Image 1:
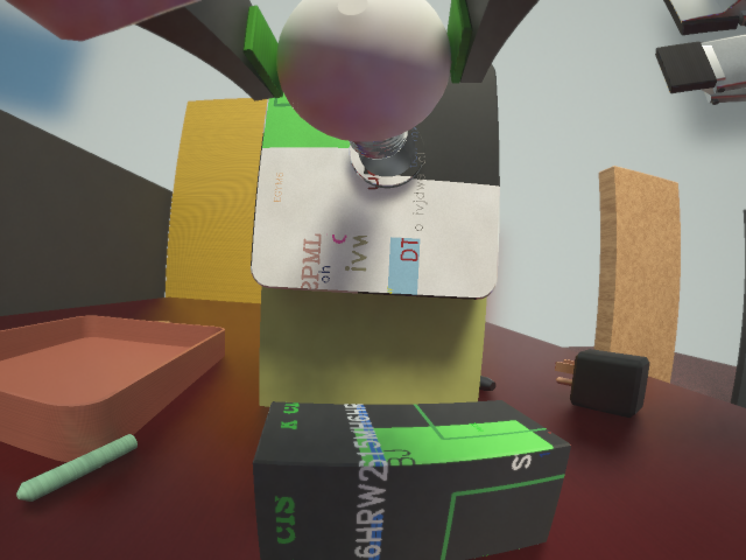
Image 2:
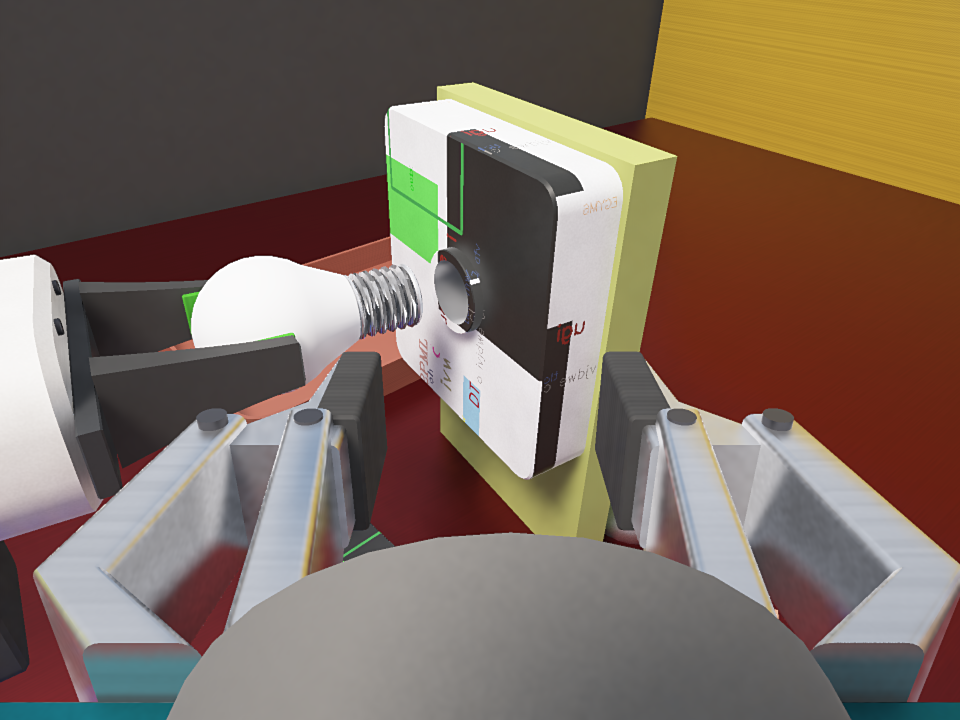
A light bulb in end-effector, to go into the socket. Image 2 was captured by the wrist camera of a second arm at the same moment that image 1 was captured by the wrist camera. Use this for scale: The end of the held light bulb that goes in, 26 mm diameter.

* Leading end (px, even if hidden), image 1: (377, 132)
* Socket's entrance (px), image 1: (387, 149)
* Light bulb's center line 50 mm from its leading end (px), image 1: (366, 70)
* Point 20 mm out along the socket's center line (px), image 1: (387, 134)
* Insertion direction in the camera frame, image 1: [0.03, 0.00, 1.00]
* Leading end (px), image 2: (409, 294)
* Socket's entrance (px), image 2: (450, 292)
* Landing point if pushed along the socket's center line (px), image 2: (445, 284)
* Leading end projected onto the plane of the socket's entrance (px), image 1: (378, 145)
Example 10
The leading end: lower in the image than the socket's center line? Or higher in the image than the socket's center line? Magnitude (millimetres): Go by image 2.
Higher, 3.7 mm
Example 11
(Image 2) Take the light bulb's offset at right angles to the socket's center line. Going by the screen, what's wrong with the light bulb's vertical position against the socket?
It's high
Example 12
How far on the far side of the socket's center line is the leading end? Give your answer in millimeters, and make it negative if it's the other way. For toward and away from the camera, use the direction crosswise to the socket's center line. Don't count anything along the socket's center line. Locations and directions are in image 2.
2.4
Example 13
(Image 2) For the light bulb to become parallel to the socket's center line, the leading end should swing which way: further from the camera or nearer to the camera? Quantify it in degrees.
Further, 2.0°
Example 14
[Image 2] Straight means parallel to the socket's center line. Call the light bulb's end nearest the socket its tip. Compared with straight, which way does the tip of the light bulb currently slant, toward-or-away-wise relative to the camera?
Toward the camera
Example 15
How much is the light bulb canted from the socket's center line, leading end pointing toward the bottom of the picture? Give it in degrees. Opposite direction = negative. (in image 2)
2.8
